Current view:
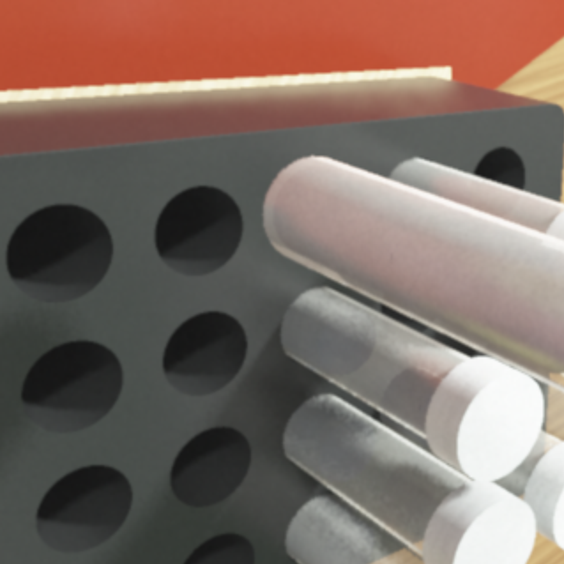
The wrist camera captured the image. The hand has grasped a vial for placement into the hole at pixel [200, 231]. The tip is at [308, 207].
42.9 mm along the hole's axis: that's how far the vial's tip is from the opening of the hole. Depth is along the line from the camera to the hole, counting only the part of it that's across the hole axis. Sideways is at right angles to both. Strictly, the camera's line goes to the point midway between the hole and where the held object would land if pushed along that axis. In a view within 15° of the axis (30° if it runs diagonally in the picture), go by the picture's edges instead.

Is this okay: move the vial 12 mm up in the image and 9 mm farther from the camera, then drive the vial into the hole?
No. That move goes the wrong way. Shift the vial 12 mm down in the image and 9 mm farther from the camera. Then push it straight in.
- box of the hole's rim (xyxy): [154, 185, 242, 276]
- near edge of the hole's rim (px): [159, 213]
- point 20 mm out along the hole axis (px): [249, 256]
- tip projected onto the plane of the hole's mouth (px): [191, 159]
